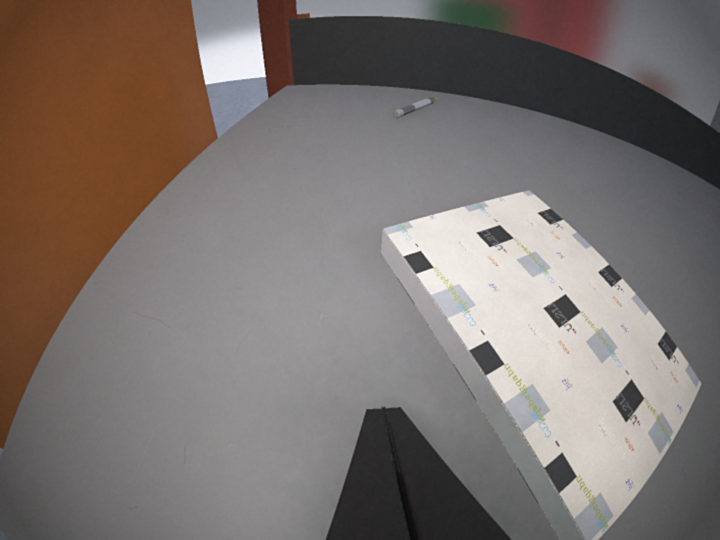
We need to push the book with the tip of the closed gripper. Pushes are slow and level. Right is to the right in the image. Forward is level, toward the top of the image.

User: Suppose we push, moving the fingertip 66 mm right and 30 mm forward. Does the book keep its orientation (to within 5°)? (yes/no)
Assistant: yes

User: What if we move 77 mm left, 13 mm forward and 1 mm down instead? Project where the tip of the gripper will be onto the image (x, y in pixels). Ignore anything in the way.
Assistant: (205, 379)

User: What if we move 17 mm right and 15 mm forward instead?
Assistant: (422, 382)
